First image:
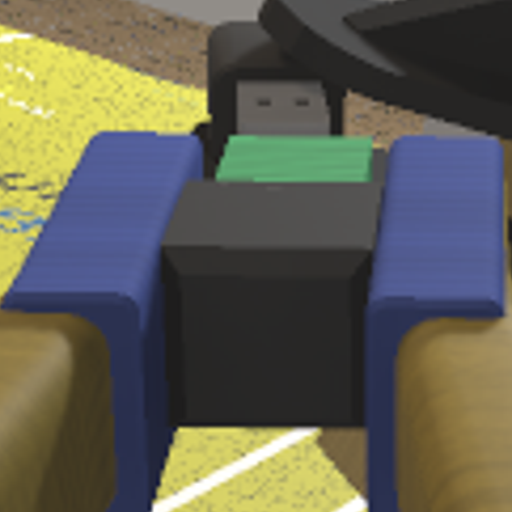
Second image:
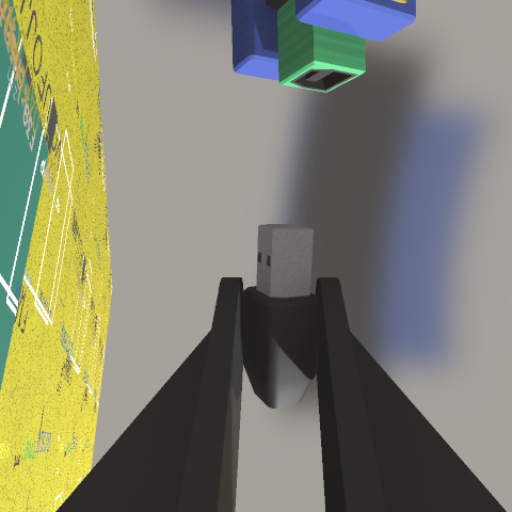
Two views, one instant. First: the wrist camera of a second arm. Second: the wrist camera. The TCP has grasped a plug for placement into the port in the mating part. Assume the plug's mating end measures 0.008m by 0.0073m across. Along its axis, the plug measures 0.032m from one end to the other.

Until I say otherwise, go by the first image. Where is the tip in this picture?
[286, 161]
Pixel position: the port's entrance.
[302, 197]
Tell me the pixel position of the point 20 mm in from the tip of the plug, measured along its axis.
[274, 91]
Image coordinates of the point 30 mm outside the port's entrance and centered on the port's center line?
[330, 83]
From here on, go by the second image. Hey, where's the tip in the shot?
[283, 226]
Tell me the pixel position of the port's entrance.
[321, 79]
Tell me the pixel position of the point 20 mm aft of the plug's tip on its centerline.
[279, 334]
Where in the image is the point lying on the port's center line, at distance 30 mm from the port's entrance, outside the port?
[324, 253]
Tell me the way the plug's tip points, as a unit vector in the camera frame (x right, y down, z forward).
[0.04, -0.98, -0.17]
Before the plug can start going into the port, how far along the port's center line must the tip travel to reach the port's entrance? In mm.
25.1 mm
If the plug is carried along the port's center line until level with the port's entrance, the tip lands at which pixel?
[280, 81]
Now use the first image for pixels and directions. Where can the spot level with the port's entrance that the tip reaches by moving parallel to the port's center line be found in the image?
[257, 266]
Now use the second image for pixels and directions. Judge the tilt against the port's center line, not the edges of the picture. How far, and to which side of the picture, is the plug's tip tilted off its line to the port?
4° to the right
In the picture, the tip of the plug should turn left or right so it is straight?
left
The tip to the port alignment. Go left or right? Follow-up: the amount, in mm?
Right, 7.0 mm
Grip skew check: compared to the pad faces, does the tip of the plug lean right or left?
Right
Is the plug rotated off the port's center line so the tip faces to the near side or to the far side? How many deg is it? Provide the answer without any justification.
Near side, 8°
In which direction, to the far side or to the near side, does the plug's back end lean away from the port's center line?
Far side
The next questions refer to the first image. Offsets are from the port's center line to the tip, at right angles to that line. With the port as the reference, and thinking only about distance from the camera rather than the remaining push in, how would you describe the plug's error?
Further from the camera than the target
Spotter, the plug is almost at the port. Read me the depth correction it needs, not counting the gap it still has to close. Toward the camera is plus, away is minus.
+6.7 mm
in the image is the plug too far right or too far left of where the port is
too far left
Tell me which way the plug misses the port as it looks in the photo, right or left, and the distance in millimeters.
Left, 2.1 millimeters
